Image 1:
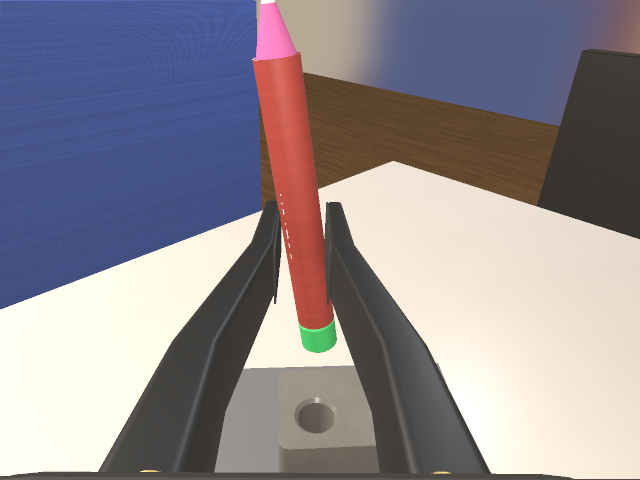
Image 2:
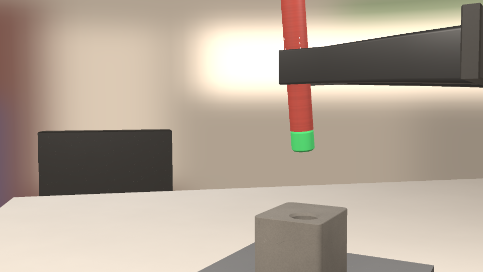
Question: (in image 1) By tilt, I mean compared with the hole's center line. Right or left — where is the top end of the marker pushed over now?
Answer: It is pushed over to the left.
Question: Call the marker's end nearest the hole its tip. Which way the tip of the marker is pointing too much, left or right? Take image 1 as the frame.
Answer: It points too much to the right.
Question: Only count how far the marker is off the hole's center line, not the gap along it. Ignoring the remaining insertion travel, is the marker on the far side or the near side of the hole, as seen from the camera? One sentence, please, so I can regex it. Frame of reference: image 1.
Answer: It is on the far side.
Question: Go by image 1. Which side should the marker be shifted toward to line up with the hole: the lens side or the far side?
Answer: the lens side
